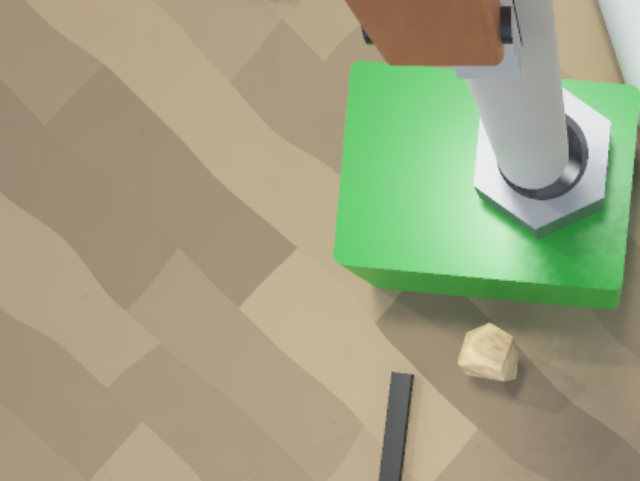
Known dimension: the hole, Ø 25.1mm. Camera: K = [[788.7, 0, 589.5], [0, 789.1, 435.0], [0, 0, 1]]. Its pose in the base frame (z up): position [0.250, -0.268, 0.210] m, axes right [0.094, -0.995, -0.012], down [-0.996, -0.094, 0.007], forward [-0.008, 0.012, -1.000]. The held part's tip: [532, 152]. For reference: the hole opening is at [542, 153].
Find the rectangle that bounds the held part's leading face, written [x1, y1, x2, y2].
[496, 116, 568, 189]
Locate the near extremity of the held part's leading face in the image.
[540, 188]
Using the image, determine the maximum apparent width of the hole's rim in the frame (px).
81 px
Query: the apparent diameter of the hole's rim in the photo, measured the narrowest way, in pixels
80 px
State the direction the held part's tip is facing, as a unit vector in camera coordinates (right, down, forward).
[0.01, -0.01, 1.00]
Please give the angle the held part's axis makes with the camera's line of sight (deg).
20 degrees
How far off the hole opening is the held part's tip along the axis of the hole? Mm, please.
1.5 mm
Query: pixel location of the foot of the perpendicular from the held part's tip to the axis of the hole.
[541, 152]
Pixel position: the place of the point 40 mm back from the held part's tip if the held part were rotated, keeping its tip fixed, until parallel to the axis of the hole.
[519, 98]
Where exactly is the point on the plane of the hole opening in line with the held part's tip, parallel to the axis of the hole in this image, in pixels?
[533, 154]
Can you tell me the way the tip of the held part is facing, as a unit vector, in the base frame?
[0.00, 0.00, -1.00]
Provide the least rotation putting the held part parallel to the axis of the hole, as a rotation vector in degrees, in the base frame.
[0, 0, 0]
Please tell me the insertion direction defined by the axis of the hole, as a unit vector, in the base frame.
[0.00, 0.00, -1.00]
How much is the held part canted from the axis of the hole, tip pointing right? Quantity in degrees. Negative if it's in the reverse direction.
0
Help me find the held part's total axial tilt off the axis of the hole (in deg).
0 degrees
